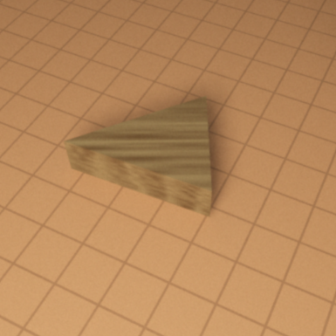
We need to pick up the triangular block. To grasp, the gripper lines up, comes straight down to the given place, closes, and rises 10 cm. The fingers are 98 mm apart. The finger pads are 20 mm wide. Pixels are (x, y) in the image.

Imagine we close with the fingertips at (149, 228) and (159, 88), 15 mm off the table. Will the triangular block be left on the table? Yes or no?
No
